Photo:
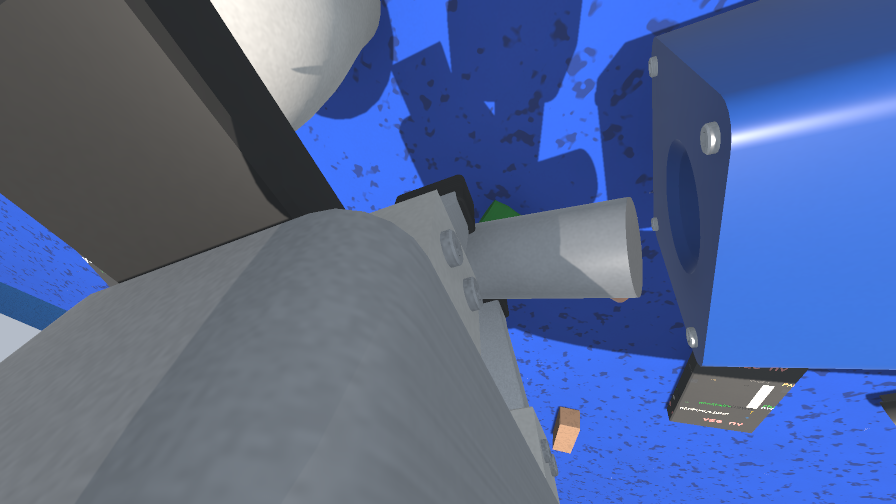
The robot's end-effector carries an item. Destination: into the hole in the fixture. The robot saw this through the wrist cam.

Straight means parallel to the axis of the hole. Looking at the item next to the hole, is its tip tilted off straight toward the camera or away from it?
Its tip is tilted off toward the camera.

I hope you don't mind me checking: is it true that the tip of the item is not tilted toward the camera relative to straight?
No

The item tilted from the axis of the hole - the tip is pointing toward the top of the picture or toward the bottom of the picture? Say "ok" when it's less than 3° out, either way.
ok

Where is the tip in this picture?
(635, 247)

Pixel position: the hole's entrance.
(680, 207)

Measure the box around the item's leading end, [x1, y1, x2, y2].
[625, 196, 642, 297]

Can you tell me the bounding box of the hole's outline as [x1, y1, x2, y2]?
[668, 150, 696, 263]

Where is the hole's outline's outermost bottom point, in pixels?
(687, 263)

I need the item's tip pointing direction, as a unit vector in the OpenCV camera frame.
[0.80, -0.07, -0.60]

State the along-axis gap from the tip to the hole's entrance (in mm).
8.8 mm

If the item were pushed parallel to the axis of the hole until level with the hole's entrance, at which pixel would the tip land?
(685, 241)
